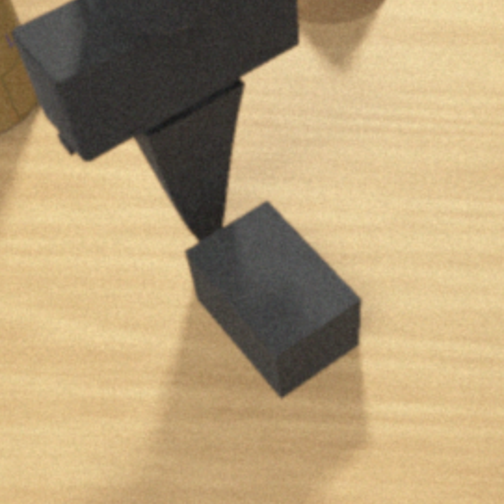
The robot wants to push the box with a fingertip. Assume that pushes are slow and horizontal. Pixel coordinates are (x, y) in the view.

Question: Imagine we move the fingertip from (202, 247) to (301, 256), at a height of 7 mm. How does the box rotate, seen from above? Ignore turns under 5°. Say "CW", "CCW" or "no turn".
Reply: CW
